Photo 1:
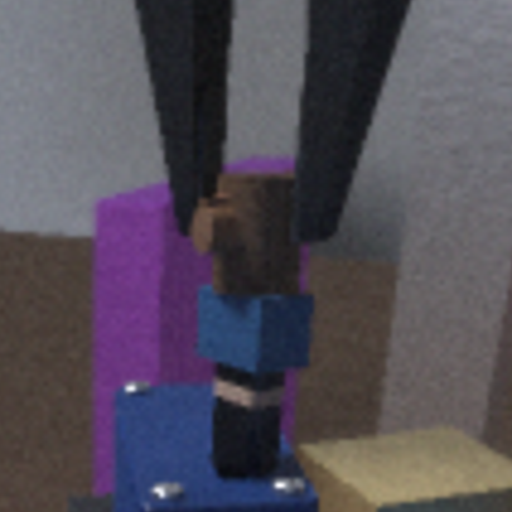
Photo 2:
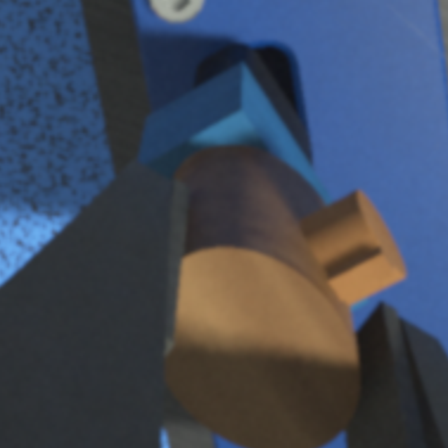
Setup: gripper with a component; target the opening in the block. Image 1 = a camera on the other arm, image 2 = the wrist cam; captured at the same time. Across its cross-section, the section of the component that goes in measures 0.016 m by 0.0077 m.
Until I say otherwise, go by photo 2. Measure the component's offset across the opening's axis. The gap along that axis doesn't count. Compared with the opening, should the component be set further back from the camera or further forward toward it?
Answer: Further back
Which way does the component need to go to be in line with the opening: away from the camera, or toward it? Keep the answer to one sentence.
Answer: It needs to go away from the camera.
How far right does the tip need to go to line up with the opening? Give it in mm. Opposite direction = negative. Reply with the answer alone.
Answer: 1.3
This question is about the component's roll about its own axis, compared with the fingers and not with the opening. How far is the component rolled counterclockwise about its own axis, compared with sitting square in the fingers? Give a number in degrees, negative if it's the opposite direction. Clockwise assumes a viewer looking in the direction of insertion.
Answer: -26
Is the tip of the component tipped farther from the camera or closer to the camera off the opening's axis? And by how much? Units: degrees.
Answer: Closer, 4°
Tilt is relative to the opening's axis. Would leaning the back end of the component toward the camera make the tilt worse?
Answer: No
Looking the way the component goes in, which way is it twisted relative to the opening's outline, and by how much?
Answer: Counterclockwise, 22°
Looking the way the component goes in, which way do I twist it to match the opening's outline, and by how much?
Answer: Clockwise, 22°
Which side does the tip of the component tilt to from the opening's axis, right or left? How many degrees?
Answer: 0°
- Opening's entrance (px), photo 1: (236, 465)
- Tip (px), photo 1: (243, 464)
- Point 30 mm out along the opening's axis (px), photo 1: (246, 307)
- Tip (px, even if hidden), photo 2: (252, 105)
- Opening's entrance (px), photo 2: (264, 115)
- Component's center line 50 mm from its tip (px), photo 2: (254, 345)
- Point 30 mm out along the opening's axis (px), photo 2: (268, 215)
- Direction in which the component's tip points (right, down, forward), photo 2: [0.10, -0.33, 0.94]
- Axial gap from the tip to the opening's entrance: 0.6 mm
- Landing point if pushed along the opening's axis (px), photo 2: (252, 103)
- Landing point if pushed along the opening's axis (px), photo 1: (243, 467)
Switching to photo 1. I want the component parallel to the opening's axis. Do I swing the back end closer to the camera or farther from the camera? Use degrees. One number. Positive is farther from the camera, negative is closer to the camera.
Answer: -4
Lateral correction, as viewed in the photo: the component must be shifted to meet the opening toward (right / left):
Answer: Left
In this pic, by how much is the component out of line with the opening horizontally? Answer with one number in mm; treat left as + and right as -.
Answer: -1.3 mm
